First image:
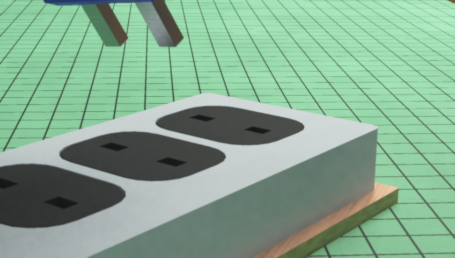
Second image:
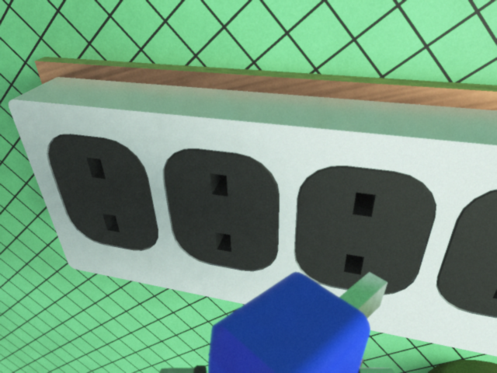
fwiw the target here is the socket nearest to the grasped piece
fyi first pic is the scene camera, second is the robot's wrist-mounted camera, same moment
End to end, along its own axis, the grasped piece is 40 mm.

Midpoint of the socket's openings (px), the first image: (142, 154)
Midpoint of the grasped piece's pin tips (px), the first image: (144, 43)
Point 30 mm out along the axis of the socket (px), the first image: (140, 49)
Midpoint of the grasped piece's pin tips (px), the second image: (364, 327)
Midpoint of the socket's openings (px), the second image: (358, 236)
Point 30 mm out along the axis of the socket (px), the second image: (352, 323)
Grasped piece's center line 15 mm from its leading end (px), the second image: (324, 366)
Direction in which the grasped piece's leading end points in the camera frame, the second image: [0.70, -0.28, 0.65]
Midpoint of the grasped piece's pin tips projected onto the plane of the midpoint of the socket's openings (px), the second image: (368, 235)
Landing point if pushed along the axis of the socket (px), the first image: (145, 151)
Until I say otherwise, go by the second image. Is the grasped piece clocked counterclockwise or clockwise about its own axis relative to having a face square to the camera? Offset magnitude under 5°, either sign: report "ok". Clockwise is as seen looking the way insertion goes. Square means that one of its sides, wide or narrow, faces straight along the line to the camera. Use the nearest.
Counterclockwise
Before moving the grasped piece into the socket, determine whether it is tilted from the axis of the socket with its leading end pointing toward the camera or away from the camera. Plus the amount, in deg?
Away, 12.6°
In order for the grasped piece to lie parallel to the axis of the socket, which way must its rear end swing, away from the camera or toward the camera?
Away
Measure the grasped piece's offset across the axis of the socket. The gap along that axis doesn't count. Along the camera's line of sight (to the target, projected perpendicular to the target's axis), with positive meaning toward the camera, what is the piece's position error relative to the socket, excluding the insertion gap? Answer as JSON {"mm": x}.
{"mm": 0.8}
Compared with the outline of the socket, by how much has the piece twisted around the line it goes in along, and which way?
Clockwise, 2.0°.
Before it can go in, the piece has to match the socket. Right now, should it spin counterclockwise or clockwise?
counterclockwise
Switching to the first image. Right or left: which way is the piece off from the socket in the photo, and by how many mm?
Right, 1.0 mm
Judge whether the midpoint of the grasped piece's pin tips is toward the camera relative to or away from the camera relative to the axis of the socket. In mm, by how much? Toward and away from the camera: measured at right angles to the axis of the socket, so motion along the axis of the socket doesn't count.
Away, 2.6 mm
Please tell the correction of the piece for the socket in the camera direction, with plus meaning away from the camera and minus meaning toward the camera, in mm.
-2.6 mm
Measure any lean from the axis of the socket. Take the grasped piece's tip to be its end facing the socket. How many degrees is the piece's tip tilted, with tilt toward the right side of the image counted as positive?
26.2°
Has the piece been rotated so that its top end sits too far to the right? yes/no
no
